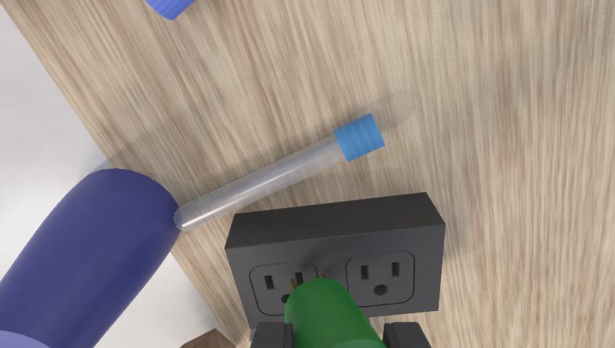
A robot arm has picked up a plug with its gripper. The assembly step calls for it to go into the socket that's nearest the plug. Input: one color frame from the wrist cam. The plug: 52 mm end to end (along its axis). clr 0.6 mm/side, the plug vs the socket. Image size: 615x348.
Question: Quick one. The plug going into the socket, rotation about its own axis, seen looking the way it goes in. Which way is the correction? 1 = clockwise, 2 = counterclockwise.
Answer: 2

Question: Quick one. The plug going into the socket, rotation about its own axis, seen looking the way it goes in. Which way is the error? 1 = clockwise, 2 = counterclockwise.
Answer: 1

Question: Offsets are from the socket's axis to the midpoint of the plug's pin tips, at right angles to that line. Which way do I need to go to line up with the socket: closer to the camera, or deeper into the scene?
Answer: Deeper into the scene.

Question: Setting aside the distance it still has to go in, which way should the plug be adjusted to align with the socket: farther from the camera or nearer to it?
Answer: Farther

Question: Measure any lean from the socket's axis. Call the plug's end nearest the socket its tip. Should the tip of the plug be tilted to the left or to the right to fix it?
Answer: The tip should be tilted to the right.

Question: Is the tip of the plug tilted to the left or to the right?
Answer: The tip is tilted to the left.

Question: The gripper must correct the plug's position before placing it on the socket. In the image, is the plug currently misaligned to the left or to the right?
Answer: To the right

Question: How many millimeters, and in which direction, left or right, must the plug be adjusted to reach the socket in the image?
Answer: 8.9 mm, left

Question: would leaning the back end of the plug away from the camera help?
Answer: yes
